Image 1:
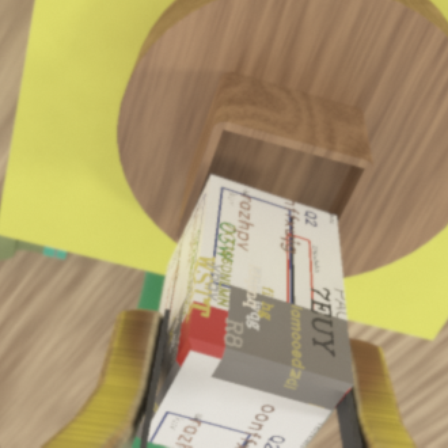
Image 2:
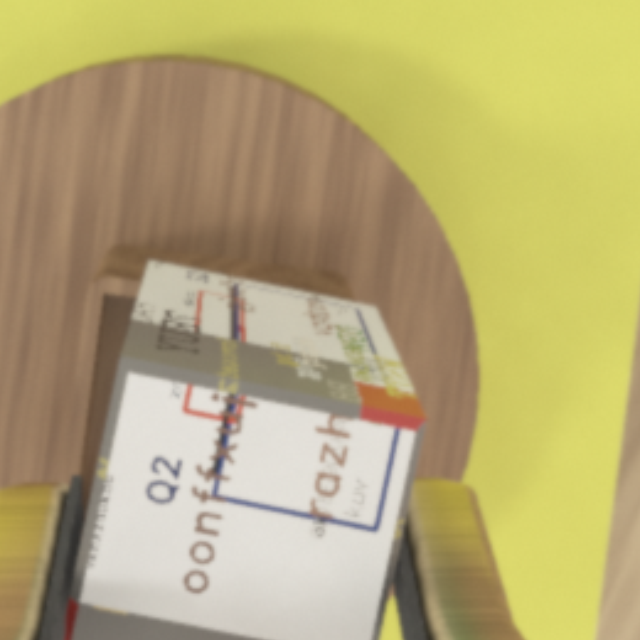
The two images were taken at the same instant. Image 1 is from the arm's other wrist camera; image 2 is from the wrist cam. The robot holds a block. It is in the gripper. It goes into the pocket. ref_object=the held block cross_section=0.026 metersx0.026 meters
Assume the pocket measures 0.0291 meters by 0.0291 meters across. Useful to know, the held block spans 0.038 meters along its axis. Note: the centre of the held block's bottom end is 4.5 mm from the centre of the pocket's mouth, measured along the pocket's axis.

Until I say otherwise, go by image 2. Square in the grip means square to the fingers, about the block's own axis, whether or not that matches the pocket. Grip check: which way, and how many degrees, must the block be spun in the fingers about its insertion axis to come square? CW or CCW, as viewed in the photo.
CCW 12.3°

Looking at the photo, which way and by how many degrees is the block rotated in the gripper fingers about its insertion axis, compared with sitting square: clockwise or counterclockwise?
clockwise, 12.3°

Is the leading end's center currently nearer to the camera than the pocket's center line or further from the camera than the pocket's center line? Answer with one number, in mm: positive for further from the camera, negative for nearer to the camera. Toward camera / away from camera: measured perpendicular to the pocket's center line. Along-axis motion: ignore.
-6.0

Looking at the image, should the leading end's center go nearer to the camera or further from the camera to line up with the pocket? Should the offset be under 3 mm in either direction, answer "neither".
further

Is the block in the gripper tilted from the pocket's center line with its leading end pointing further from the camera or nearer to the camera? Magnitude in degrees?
0.0 deg

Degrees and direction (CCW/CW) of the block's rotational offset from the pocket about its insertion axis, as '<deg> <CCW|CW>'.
4.4 CW

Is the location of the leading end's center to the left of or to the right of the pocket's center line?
right

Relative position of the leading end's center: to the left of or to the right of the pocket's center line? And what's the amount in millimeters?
3.2 mm right
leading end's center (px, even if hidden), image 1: (250, 238)
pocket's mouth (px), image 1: (271, 203)
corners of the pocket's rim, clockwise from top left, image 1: (223, 129), (365, 168), (314, 268), (184, 235)
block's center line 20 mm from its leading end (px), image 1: (245, 320)
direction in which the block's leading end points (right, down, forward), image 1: [0.03, -0.49, 0.87]
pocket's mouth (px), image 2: (210, 432)
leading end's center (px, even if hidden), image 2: (238, 394)
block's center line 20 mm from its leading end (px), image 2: (240, 462)
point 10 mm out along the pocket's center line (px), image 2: (208, 465)
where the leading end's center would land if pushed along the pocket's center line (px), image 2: (238, 381)
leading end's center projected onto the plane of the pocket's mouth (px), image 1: (250, 222)

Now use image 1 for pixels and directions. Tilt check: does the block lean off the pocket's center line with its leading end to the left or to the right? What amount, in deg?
0.0 deg
